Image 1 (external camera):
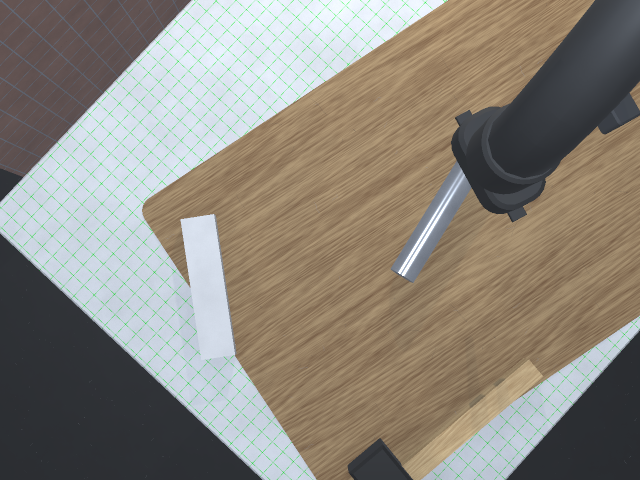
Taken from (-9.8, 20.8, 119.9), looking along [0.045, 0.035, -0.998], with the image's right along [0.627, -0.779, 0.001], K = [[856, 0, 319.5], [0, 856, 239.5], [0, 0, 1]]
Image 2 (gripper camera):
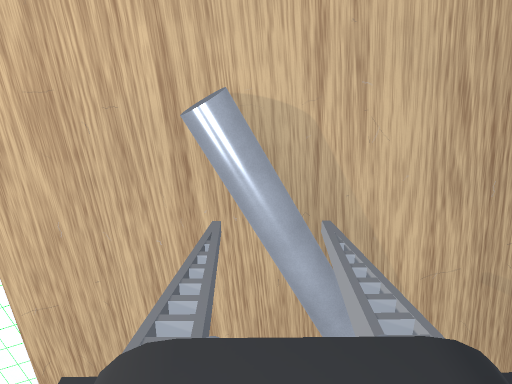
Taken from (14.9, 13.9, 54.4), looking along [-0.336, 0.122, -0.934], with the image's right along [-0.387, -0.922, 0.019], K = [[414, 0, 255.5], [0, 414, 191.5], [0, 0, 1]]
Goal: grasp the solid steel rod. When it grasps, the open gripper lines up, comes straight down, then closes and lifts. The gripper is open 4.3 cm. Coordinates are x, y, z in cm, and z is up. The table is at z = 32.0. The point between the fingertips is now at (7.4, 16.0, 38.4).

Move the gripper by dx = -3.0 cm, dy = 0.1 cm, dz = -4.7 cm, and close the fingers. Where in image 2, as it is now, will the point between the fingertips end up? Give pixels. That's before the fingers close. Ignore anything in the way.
(285, 234)

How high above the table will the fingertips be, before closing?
1.7 cm

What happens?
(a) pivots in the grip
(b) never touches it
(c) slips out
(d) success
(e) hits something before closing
c

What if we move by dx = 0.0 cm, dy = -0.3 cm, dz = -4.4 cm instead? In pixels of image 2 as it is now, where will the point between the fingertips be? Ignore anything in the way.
(271, 188)

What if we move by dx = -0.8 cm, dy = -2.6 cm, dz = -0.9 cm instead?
(329, 210)

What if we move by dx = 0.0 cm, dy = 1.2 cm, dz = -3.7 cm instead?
(246, 203)

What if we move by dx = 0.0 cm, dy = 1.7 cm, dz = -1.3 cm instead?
(235, 227)

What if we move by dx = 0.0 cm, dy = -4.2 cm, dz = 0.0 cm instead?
(364, 190)

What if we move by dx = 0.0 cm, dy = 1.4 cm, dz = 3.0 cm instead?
(240, 275)

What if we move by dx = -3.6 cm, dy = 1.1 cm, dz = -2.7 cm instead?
(275, 269)
